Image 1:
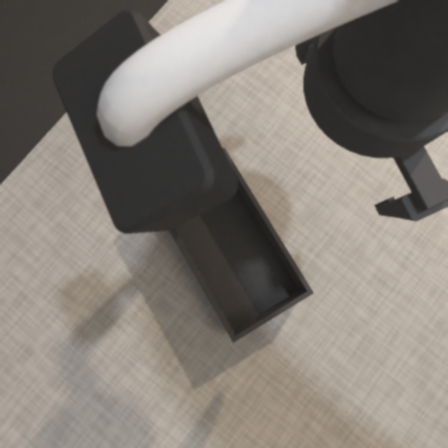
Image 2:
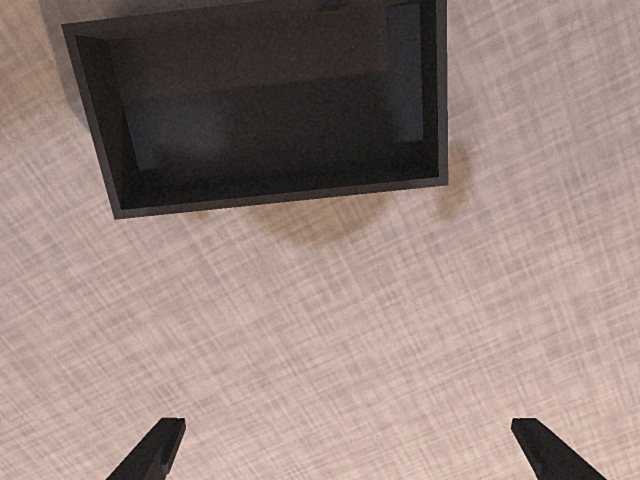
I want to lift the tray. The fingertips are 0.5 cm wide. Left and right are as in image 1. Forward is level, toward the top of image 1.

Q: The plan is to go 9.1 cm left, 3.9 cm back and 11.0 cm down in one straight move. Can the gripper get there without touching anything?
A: No
